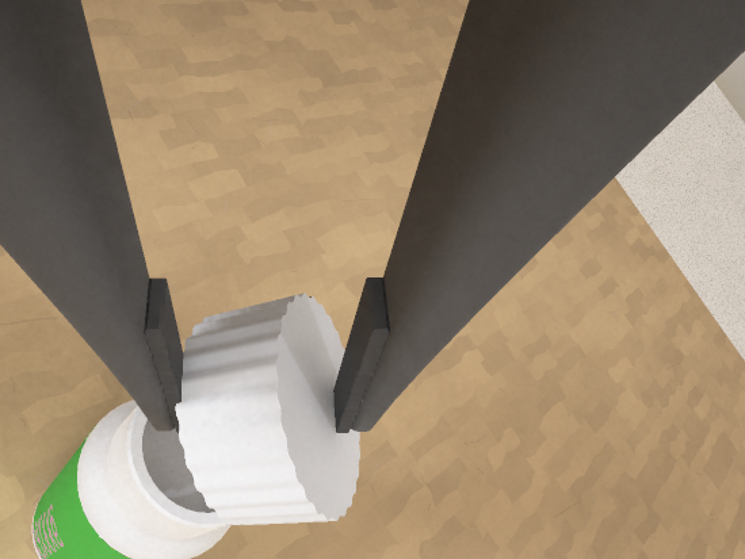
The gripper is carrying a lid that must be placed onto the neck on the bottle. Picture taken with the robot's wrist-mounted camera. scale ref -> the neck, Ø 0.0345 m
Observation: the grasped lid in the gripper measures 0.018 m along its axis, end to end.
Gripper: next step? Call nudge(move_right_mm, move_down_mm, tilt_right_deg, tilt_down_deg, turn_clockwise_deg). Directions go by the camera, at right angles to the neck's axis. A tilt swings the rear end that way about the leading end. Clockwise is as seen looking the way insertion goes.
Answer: nudge(1.5, 0.4, -35, -3, 0)
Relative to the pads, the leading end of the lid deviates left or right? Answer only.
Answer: left
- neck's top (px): (203, 449)
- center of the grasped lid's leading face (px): (236, 418)
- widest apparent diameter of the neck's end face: 148 px
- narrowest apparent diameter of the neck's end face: 130 px
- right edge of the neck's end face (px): (267, 459)
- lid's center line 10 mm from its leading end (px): (283, 411)
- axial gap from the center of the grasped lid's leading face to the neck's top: 19.7 mm
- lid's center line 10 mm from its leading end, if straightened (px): (260, 400)
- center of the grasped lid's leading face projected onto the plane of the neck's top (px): (196, 446)
